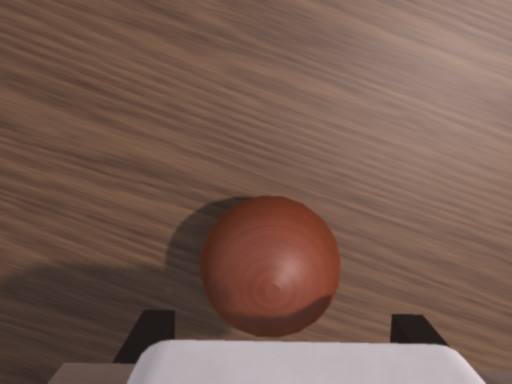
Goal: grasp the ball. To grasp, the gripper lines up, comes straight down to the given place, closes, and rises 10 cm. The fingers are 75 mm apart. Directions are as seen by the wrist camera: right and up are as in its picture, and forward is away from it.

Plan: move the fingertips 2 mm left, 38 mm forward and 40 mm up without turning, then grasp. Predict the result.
It slips out as the fingers close.
